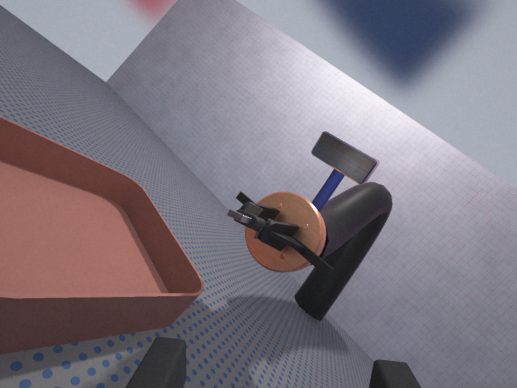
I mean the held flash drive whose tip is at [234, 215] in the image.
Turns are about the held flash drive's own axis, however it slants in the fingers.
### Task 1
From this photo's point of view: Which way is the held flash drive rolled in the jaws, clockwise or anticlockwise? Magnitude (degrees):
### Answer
15.3 degrees anticlockwise
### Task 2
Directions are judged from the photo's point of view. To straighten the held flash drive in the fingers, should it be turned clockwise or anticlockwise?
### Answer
clockwise
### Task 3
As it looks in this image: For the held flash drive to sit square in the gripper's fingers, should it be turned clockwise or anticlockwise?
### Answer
clockwise
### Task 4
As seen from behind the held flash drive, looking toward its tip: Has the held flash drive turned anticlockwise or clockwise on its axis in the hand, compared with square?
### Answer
clockwise
